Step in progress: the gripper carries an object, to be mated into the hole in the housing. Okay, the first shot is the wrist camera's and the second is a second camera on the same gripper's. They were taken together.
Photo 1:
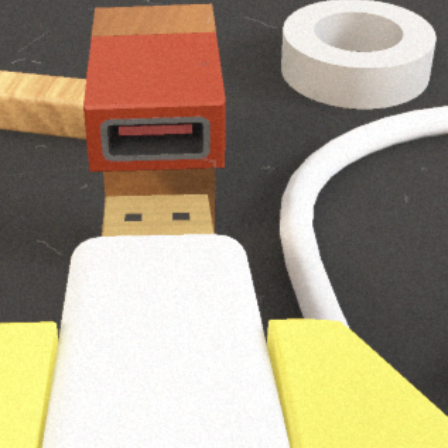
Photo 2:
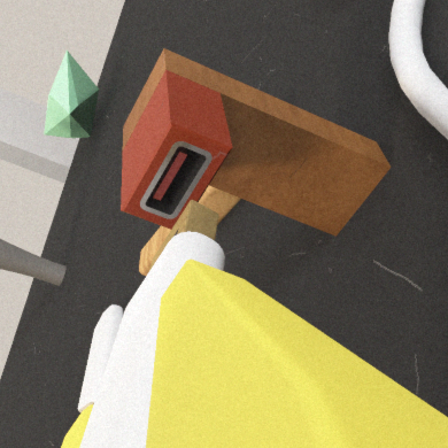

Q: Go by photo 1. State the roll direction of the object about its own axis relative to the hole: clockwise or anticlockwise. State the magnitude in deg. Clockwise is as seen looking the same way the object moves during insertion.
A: 1 deg clockwise
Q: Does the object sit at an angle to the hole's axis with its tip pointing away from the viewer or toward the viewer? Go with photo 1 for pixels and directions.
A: away
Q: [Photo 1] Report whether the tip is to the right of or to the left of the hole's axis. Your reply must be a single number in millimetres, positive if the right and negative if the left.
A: 0.0
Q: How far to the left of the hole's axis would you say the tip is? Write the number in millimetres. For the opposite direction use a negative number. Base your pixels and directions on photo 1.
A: 0.0
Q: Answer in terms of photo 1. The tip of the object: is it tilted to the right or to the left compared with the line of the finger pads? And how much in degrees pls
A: 1 deg left
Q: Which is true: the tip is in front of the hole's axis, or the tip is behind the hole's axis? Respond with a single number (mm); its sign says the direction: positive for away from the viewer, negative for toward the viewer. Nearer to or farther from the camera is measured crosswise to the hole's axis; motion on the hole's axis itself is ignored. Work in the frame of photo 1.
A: +0.9
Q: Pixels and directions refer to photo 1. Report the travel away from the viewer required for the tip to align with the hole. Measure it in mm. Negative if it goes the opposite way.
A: -0.9
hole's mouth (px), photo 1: (155, 139)
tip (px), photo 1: (156, 211)
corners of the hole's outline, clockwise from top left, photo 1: (106, 125), (203, 121), (203, 153), (109, 156)
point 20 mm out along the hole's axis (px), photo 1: (156, 241)
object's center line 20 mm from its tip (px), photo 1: (160, 307)
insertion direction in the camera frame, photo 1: [0.01, -0.55, 0.84]
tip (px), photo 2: (185, 236)
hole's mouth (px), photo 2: (175, 181)
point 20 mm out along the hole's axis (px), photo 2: (182, 263)
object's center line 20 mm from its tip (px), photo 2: (163, 326)
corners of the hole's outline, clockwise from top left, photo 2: (178, 144), (207, 156), (171, 215), (143, 205)
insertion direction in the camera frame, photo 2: [0.01, -0.55, 0.84]
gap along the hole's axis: 13.7 mm
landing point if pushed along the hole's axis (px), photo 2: (180, 183)
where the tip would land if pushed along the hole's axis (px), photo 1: (156, 144)
